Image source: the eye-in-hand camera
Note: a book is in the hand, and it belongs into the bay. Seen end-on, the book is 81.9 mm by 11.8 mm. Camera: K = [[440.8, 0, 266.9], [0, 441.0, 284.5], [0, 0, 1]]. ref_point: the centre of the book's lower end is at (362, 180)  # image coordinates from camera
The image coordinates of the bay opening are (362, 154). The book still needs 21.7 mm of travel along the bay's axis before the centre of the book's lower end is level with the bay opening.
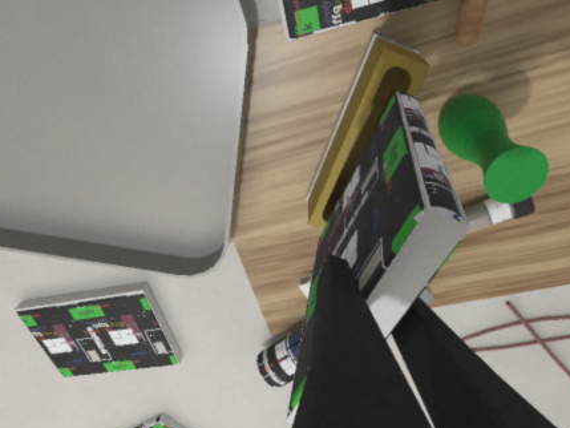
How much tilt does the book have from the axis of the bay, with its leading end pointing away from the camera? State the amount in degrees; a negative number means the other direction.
3

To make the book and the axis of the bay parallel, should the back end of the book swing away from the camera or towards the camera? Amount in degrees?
3° away

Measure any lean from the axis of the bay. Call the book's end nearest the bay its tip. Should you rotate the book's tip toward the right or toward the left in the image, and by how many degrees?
Toward the left, 5°

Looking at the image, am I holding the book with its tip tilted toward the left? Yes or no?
No
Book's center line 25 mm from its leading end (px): (362, 202)
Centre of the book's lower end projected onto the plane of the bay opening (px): (358, 162)

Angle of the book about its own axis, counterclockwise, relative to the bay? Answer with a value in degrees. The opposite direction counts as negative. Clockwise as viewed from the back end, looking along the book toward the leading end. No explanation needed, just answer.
-2

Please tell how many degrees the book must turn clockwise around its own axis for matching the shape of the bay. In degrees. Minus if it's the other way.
-2
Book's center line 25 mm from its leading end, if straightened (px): (368, 203)

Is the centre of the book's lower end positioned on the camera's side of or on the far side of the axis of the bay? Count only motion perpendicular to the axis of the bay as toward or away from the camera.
Far side

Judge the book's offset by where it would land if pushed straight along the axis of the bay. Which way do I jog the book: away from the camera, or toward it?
toward
